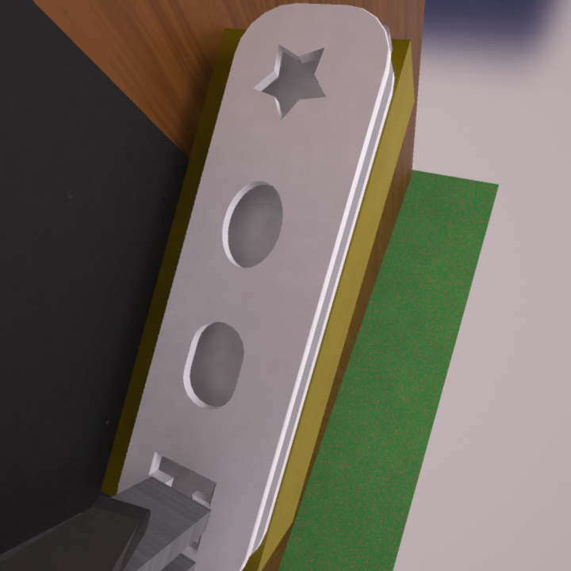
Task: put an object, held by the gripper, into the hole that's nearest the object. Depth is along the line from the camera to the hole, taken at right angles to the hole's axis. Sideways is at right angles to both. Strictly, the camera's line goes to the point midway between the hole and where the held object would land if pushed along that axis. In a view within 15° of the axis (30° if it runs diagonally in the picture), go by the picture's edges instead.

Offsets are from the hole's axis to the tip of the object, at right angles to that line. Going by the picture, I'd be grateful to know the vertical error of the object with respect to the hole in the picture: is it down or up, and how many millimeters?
Down, 5.1 mm
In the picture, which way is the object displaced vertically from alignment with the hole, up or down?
Down
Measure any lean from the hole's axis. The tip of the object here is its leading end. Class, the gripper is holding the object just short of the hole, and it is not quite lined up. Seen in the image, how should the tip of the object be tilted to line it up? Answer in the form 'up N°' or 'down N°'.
up 3°
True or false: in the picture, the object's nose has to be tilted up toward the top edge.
True
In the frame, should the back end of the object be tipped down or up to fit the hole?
down
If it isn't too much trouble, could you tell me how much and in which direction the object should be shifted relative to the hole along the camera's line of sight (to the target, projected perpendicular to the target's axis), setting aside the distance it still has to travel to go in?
1.3 mm away from the camera
